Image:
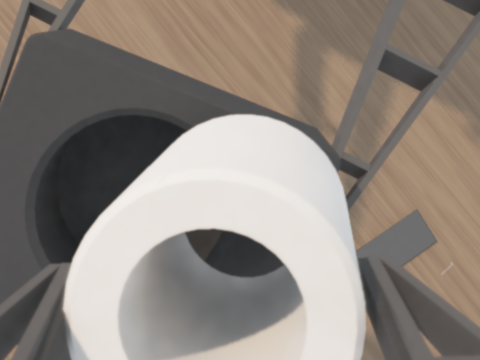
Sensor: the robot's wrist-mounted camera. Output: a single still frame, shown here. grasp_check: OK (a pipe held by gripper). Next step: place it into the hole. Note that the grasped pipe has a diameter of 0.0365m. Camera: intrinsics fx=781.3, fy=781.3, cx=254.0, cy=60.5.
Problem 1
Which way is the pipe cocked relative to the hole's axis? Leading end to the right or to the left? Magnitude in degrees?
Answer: 7° right

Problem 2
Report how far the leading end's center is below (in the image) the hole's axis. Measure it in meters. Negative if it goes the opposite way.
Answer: -0.0014

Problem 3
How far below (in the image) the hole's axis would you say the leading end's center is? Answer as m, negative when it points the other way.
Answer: -0.0014

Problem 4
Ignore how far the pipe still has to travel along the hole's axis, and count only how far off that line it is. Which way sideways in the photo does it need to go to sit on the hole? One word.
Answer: left

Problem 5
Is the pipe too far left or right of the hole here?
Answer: right

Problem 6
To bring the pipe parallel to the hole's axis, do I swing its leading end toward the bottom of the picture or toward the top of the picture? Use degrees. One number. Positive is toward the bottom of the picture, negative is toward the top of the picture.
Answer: 0

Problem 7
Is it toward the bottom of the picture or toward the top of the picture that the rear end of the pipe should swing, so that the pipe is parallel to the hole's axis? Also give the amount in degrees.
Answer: 0°

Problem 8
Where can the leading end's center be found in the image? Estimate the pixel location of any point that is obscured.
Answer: [244, 215]

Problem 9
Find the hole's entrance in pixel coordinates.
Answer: [132, 213]

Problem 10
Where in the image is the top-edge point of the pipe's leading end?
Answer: [244, 114]

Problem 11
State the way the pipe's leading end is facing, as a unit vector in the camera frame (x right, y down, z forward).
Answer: [0.07, -0.07, 1.00]

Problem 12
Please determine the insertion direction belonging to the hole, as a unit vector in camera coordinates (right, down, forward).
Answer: [-0.05, -0.07, 1.00]

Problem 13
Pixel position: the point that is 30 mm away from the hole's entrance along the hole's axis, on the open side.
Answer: [110, 266]

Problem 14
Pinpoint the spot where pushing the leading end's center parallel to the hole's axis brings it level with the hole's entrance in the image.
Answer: [243, 205]
